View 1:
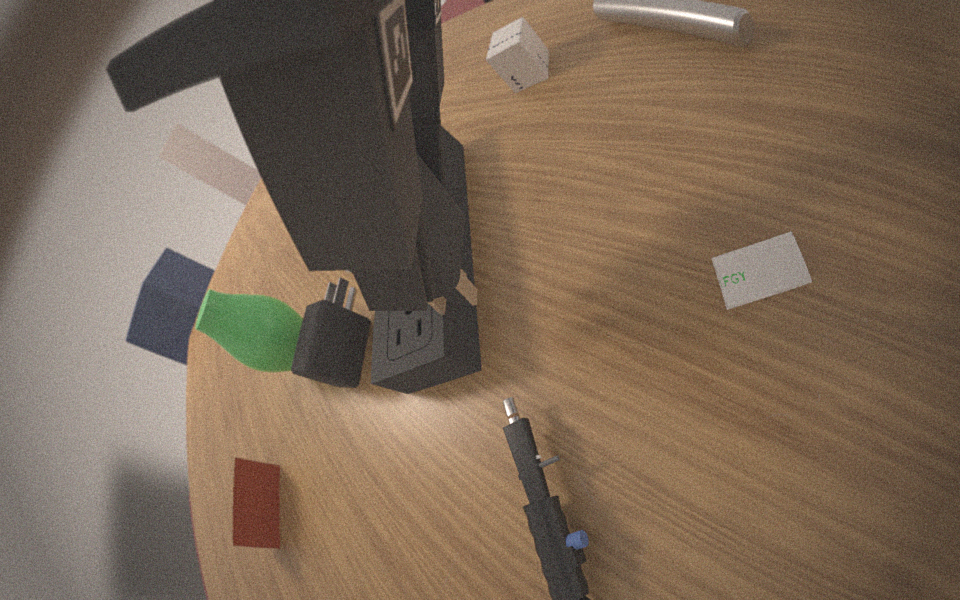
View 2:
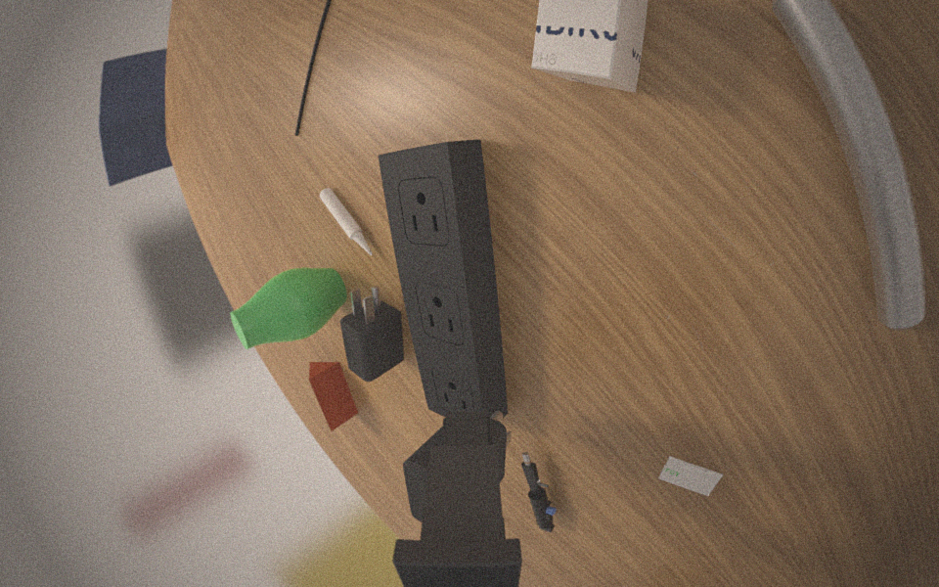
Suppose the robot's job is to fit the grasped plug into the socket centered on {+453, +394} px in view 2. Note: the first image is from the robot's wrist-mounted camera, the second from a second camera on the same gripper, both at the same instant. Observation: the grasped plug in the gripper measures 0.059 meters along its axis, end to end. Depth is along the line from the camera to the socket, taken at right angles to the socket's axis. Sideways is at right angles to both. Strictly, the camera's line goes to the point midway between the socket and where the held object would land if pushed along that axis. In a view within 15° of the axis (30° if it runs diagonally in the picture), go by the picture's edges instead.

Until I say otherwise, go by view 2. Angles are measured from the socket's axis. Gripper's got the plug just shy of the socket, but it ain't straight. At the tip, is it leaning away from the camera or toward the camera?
Away
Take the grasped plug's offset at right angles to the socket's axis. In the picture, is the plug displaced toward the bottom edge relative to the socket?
Yes
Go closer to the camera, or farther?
Farther.
